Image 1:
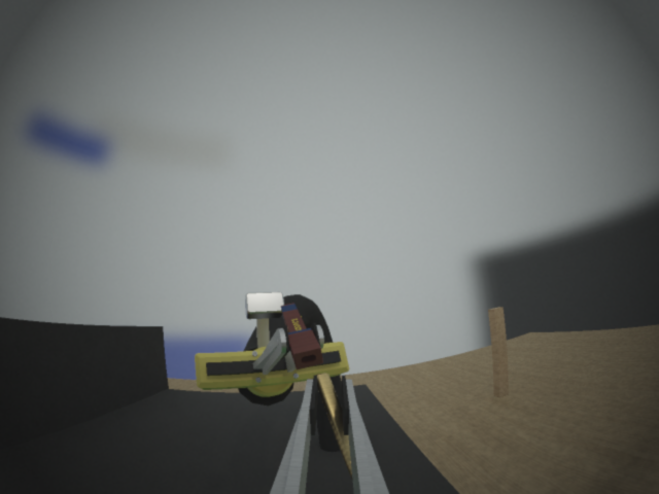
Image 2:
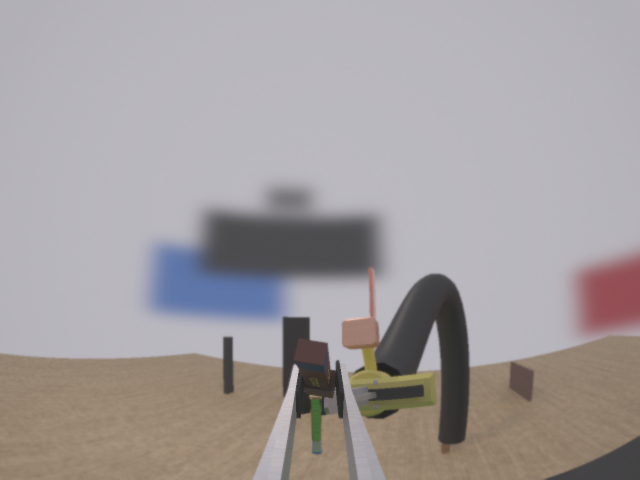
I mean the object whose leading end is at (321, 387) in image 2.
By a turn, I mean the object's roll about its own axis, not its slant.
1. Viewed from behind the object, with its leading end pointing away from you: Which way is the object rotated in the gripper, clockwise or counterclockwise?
clockwise
